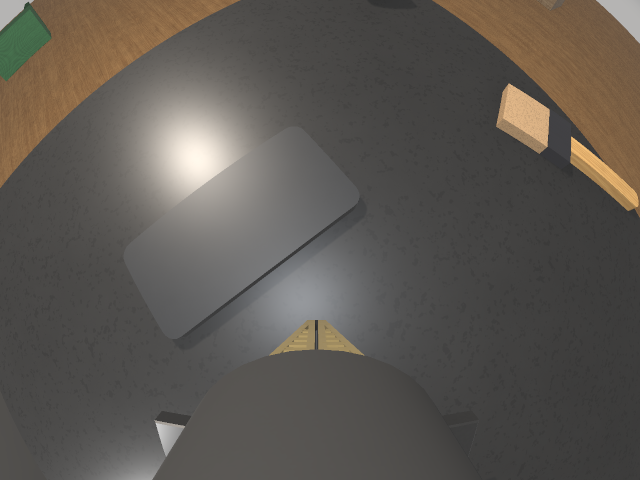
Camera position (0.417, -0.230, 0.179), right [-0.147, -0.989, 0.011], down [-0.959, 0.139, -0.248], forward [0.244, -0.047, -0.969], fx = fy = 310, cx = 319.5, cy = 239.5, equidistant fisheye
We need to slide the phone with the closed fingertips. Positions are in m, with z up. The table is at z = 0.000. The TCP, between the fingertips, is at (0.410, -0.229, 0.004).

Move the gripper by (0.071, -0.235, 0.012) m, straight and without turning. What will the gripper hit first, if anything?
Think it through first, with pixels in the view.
Path of the gripper's tip: (316, 328) to (586, 174)
Height above the table: 0.004 m to 0.016 m
Nothing is in the way.
Answer: Nothing
